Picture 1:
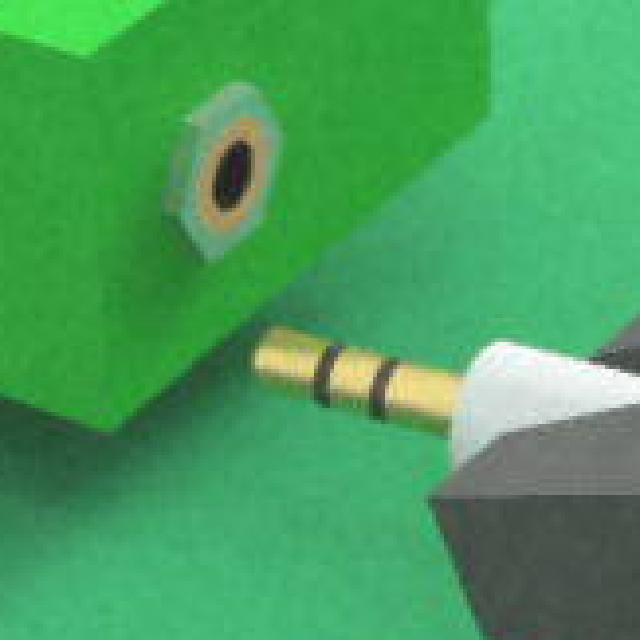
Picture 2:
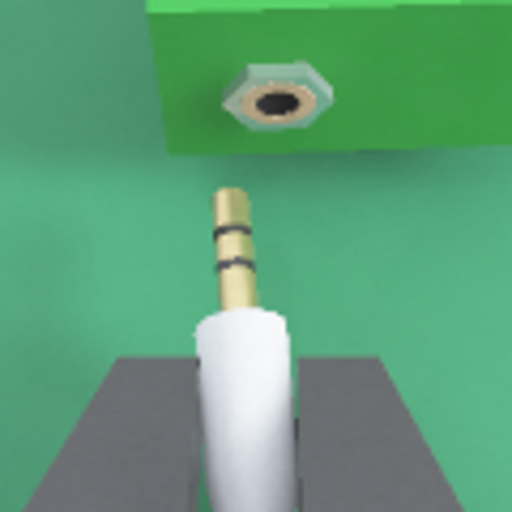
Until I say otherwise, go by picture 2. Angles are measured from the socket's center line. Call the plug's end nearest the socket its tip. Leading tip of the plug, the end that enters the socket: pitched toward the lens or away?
Away
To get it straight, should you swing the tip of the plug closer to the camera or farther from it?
closer
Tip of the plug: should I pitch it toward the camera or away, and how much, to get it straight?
Toward, 2°
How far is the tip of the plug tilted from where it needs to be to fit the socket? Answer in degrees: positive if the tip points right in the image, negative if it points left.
-3°
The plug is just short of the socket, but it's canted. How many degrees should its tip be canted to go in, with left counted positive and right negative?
-3°
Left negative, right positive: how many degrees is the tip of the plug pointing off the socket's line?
-3°
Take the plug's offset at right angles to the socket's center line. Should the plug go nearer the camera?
Yes
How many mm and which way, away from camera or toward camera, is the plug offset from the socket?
8 mm away from the camera.
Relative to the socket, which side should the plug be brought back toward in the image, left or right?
Right
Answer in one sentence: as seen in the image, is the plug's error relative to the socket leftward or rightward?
Its error is leftward.
